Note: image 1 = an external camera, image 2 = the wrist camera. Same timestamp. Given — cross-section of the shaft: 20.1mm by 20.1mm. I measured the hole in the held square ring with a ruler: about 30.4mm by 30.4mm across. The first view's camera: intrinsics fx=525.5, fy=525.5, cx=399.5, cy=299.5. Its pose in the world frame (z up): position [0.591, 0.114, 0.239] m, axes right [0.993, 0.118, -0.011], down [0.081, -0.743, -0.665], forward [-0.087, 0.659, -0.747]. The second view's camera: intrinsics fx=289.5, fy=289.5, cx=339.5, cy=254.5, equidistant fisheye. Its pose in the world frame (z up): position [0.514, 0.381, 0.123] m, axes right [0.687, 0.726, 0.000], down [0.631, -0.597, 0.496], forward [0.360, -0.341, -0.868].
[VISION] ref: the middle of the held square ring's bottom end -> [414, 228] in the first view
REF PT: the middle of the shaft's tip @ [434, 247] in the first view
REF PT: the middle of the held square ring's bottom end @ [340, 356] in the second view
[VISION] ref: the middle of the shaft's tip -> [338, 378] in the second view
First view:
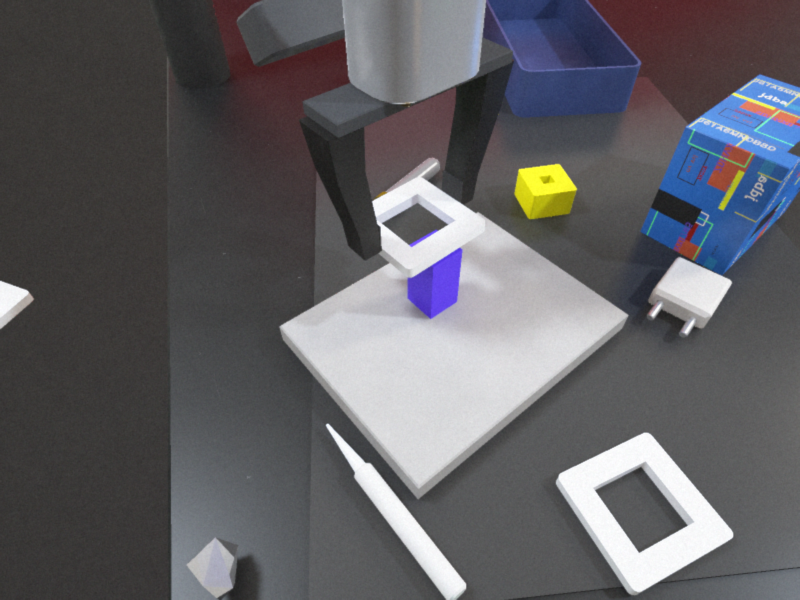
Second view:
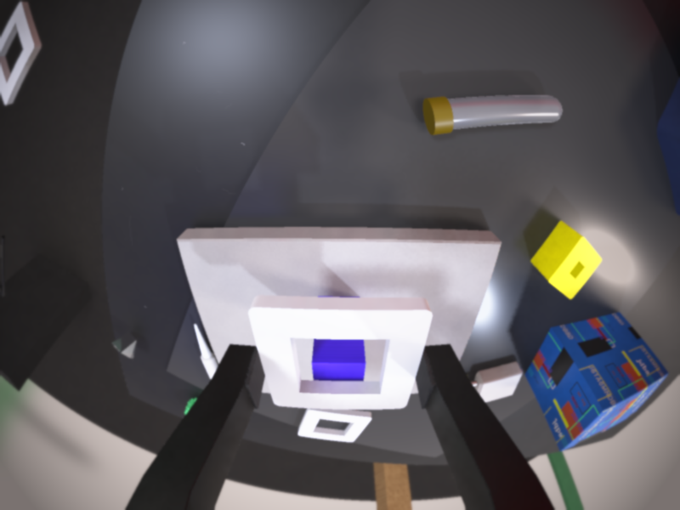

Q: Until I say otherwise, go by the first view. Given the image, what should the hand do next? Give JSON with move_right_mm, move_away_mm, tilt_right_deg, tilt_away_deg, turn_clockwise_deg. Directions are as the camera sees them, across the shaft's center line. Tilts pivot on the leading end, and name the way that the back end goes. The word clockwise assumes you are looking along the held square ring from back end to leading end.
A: {"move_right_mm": 10.8, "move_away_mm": -12.6, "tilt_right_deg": 1, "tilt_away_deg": 1, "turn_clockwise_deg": 1}
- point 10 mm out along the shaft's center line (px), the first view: [435, 233]
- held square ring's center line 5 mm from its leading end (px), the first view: [414, 220]
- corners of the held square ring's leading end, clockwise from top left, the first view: [345, 225], [419, 185], [486, 230], [409, 279]
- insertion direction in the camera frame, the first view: [0.01, 0.66, 0.75]
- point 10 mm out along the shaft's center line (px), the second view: [338, 399]
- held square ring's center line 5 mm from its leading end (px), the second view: [339, 367]
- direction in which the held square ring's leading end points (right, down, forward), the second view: [0.02, -0.49, 0.87]
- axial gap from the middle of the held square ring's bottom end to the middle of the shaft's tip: 2 mm
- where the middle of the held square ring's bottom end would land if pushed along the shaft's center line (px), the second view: [340, 351]
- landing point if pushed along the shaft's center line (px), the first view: [414, 231]

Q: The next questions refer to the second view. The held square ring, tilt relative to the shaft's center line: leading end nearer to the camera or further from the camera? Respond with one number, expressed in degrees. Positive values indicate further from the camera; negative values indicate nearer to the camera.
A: 1
